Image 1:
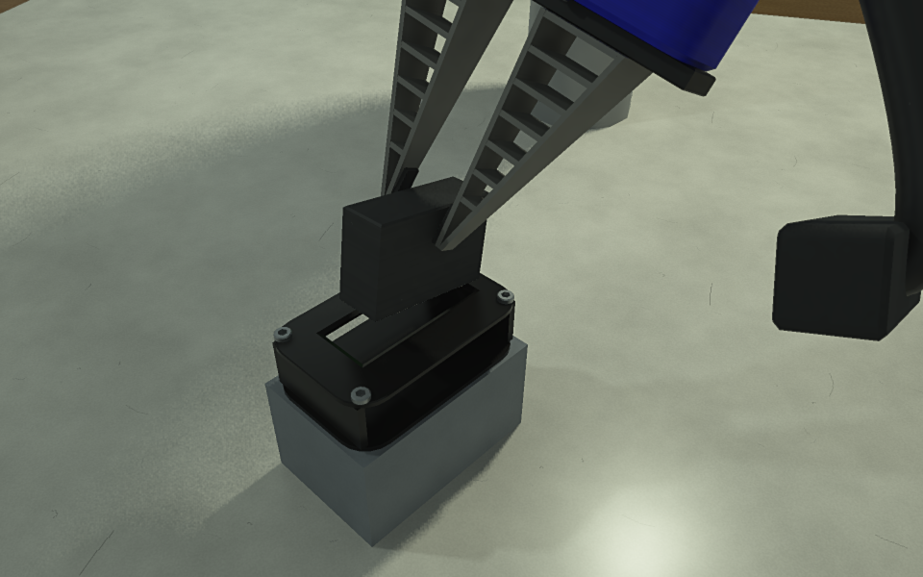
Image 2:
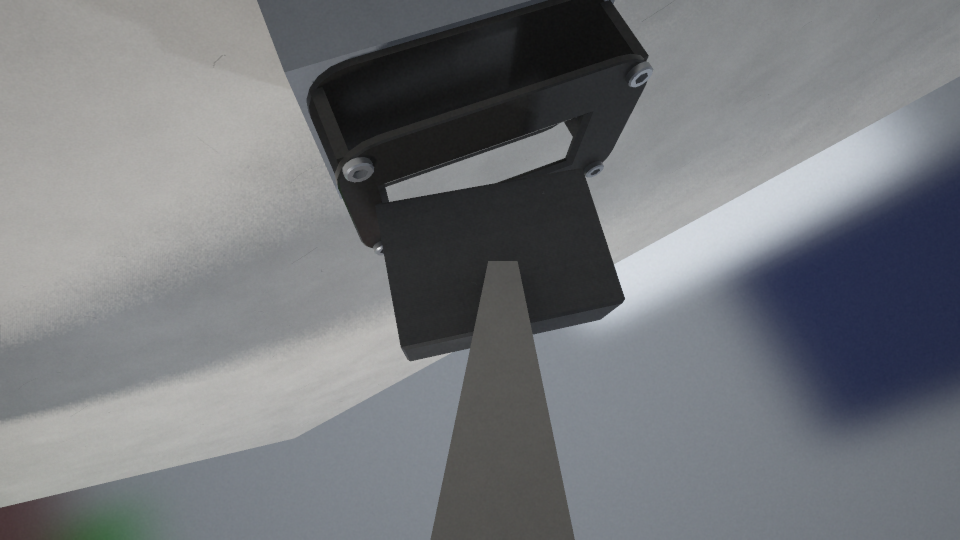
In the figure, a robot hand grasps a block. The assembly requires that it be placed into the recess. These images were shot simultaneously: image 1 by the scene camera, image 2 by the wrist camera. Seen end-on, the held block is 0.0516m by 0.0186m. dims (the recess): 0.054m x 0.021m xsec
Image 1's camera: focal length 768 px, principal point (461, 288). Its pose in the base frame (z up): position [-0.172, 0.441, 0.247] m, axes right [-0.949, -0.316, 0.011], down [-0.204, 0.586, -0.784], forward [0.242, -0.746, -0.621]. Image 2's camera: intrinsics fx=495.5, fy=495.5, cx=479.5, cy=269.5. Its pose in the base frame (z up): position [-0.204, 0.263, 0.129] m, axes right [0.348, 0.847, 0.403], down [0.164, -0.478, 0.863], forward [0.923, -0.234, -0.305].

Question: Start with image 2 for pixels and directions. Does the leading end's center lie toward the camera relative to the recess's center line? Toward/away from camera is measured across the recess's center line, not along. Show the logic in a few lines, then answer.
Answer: Image 2: leading end at (478, 201), recess at (487, 173)
Image 1: leading end at (412, 289), recess at (401, 311)
Let g be the gap along the axis, d the offset away from image 2's camera, and s the offset to the right in image 2
s ≈ -5.2 mm
In image 2 it looks 5.2 mm out along the axis: 0.89 g + 0.46 d + 0.01 s = 5.2
In image 1 it looks 4.4 mm across the axis (right is positive): -0.84 d - 0.55 s = 4.4
Solving: g = 6.8 mm, d = -1.8 mm
So: Yes
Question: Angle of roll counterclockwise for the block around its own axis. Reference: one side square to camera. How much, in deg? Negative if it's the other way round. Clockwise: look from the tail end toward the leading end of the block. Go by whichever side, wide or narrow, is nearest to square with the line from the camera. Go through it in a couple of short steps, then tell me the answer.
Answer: Across its leading end, its midline runs from (382, 218) to (570, 184)
Square to the camera, that would run from (385, 225) to (573, 177)
So it's rolled about 10° clockwise
So: -10
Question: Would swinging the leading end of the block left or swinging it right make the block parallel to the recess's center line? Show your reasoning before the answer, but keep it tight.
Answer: Leading end at (478, 201)
10 mm back along its center line: (487, 236)
If it were straight, that would be at (494, 233)
The difference has a component of 7.5 px left
At about 3.95 px/mm, that's 7.5 / 3.95 = 1.9 mm
Its tail end leans asin(1.9 / 10) = 11° that way, so its leading end points right
So: Left
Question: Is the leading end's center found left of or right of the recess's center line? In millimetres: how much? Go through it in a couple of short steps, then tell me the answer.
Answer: Leading end at (478, 201), recess at (487, 173)
Gap along the axis ≈ 6.9 mm
Pushed straight in, it lands at (468, 180)
Its miss has a component of 19.6 px left
Scale that way ≈ 3.78 px/mm
Offset = 19.6 / 3.78 = 5.2 mm
So: Left, 5.2 mm
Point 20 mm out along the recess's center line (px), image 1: (398, 266)
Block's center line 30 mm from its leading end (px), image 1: (419, 213)
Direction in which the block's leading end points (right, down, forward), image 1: [-0.11, 0.87, 0.48]
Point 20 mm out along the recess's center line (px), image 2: (519, 237)
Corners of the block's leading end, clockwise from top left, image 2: (378, 203), (578, 168), (563, 199), (386, 231)
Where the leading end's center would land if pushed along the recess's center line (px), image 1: (412, 304)
